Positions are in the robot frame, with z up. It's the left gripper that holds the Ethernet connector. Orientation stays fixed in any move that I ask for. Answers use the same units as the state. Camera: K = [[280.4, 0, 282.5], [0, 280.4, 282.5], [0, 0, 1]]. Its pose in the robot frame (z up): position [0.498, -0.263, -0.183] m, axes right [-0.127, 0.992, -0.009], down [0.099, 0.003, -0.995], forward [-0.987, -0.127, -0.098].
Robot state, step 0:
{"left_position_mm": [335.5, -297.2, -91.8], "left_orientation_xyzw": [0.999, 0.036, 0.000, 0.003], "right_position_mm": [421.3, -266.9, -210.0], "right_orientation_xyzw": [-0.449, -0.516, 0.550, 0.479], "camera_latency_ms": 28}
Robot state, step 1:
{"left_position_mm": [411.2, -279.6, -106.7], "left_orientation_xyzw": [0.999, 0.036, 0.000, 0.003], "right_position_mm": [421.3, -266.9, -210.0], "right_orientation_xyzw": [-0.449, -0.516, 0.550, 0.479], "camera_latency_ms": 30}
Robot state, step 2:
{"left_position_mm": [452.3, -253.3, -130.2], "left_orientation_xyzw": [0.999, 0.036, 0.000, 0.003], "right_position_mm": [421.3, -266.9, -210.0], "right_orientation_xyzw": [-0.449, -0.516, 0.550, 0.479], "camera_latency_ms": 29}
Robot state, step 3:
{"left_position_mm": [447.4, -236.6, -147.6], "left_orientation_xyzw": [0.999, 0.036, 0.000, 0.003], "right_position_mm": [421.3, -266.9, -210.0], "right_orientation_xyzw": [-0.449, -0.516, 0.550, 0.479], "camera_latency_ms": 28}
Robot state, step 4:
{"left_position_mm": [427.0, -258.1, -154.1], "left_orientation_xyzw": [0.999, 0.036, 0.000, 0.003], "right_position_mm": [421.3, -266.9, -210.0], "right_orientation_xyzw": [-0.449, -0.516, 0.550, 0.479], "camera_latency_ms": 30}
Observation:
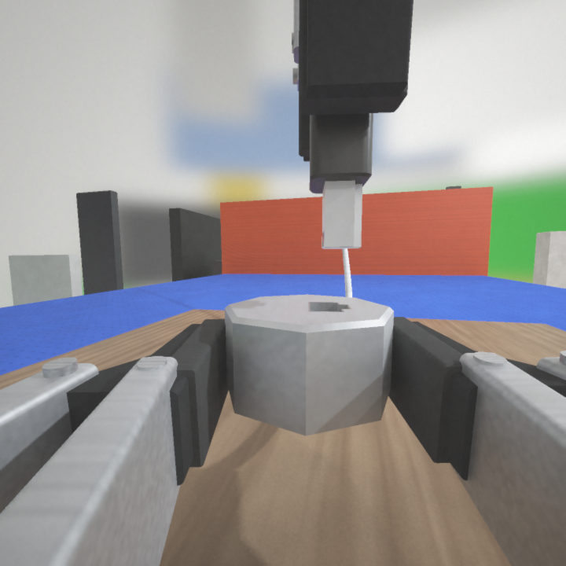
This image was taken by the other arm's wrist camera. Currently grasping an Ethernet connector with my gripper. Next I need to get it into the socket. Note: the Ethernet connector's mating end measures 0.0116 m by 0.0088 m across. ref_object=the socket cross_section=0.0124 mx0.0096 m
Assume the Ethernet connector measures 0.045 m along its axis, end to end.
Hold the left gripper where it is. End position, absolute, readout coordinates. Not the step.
[427.0, -258.1, -154.1]
